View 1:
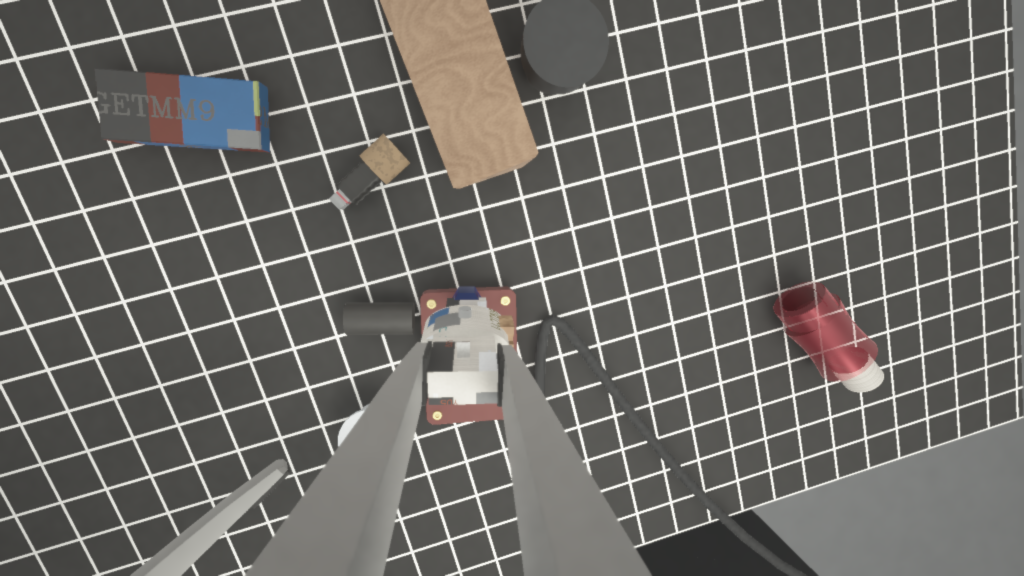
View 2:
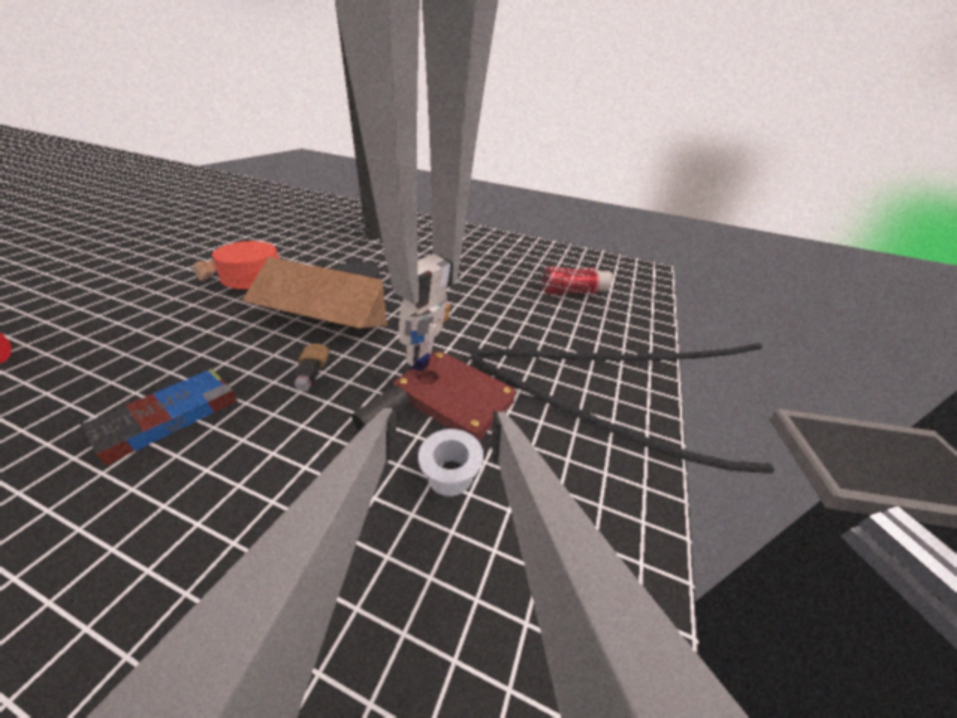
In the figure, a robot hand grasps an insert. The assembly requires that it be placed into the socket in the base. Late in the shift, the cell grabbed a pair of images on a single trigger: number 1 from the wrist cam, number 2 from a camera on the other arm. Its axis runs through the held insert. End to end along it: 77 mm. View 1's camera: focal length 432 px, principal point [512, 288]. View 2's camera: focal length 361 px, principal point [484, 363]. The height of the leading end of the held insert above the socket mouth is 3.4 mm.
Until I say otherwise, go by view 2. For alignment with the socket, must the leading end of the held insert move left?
No
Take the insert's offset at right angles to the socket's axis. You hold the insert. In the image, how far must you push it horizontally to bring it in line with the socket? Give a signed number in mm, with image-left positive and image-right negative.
-5.6 mm
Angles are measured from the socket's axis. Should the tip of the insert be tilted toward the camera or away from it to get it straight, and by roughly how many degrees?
Toward the camera, 9°
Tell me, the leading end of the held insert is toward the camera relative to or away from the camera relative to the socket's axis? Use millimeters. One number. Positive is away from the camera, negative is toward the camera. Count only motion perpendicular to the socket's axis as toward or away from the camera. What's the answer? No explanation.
+9.7
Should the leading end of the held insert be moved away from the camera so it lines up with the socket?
No
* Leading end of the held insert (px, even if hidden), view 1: [467, 298]
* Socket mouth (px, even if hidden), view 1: [461, 318]
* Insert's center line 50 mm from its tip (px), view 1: [464, 347]
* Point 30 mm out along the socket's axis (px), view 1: [462, 335]
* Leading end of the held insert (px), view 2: [418, 363]
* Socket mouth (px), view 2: [427, 376]
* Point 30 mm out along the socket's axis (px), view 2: [426, 339]
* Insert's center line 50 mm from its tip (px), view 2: [424, 305]
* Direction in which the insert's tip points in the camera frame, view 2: [-0.20, 0.66, 0.72]
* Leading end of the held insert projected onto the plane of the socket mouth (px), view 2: [418, 367]
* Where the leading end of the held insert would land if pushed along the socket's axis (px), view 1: [466, 296]
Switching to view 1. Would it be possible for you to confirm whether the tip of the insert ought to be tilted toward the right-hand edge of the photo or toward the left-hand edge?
It ought to be tilted toward the left-hand edge.
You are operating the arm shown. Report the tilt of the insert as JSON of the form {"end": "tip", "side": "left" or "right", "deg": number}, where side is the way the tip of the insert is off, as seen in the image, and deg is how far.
{"end": "tip", "side": "right", "deg": 2}
